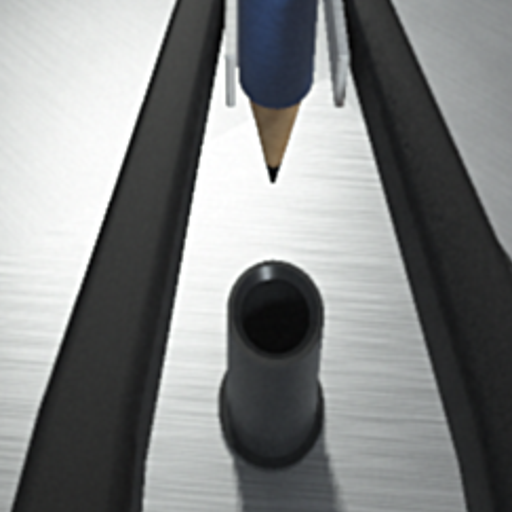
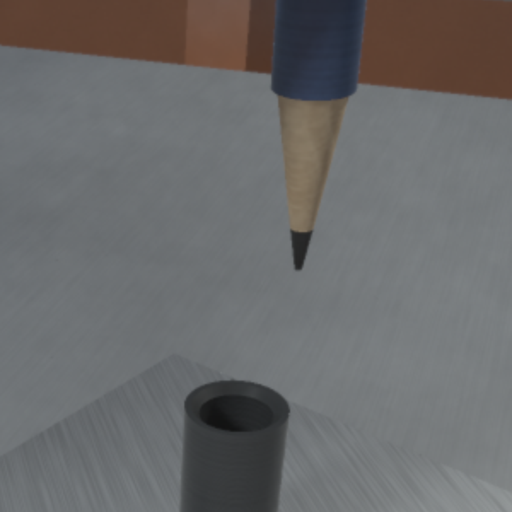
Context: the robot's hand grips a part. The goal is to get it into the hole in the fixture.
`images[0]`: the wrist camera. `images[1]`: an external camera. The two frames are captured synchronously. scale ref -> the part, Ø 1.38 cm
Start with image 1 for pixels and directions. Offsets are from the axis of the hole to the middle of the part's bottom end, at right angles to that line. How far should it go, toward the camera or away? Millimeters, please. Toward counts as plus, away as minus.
+10.0 mm

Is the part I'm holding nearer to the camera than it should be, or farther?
It's farther than it should be.

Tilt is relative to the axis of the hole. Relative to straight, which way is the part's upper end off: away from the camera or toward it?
Its upper end is off toward the camera.

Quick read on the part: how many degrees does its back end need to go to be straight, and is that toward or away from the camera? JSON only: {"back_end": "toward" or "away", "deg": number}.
{"back_end": "away", "deg": 2}

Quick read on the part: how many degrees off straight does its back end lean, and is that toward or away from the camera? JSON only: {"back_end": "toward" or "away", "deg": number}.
{"back_end": "toward", "deg": 2}

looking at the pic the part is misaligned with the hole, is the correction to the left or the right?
to the right
